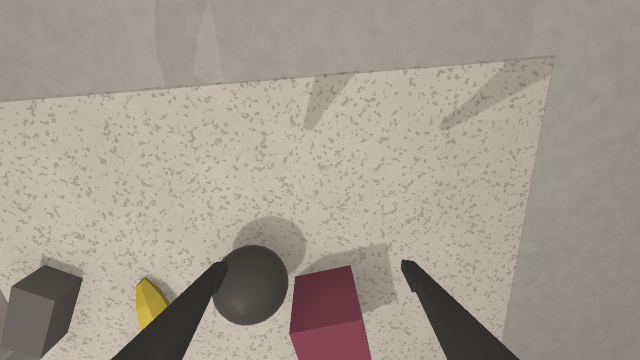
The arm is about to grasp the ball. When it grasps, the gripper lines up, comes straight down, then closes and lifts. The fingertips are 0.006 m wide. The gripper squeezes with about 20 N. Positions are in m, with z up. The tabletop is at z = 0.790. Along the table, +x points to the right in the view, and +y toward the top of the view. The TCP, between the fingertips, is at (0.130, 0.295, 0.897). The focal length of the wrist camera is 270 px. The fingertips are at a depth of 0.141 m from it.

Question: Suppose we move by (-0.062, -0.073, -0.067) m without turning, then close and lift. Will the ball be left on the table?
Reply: No

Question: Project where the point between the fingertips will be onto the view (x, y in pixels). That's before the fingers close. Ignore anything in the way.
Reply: (241, 289)

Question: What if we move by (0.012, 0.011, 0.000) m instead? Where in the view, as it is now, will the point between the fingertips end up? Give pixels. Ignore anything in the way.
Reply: (339, 246)

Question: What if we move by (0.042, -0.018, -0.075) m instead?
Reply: (366, 225)

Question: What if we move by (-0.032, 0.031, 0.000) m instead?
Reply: (248, 210)

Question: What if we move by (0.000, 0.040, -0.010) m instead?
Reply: (314, 186)
